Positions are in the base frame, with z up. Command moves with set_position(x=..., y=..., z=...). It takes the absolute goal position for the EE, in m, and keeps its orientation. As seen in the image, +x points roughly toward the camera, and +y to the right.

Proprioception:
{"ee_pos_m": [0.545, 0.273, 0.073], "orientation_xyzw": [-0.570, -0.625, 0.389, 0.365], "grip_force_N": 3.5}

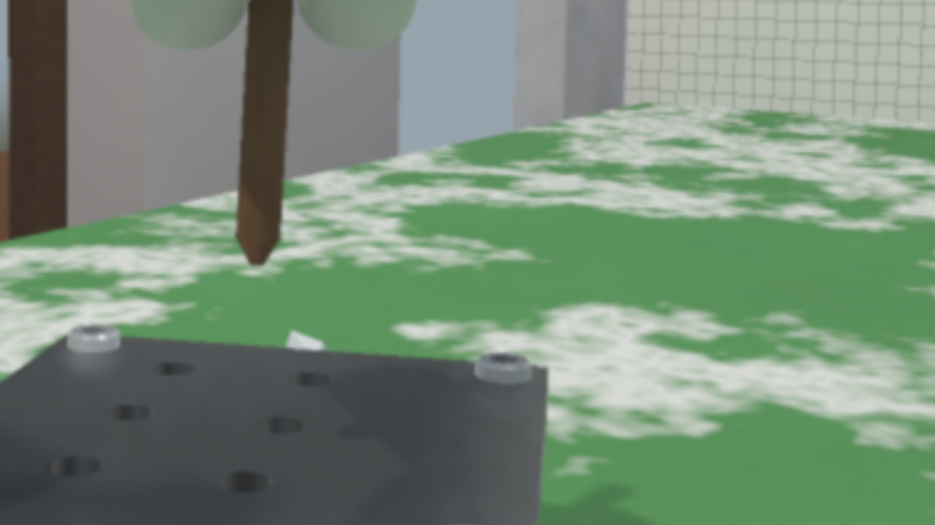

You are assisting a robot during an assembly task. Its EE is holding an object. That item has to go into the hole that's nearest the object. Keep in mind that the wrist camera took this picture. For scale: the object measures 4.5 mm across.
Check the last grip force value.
3.5 N
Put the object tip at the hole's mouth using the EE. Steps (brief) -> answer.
Now at [0.545, 0.273, 0.073]
Move by [0.003, -0.001, -0.021]
x: 0.545 + 0.003 = 0.548
y: 0.273 - 0.001 = 0.272
z: 0.073 - 0.021 = 0.052
Answer: set_position(x=0.548, y=0.272, z=0.052)
